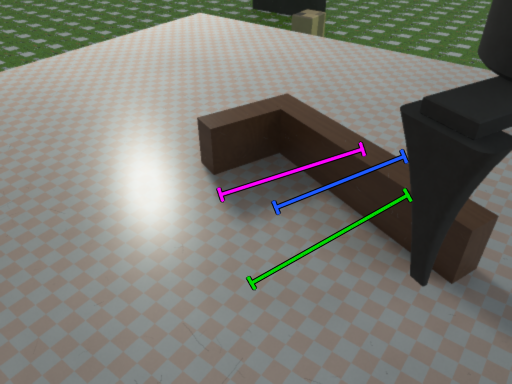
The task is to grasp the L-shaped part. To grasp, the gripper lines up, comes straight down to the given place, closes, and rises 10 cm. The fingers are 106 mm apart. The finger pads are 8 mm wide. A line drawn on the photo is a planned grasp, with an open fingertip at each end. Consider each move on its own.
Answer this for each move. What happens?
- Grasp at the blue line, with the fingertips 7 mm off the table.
It's held firmly, and lifts cleanly.
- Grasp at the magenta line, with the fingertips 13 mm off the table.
It's held firmly, and lifts cleanly.
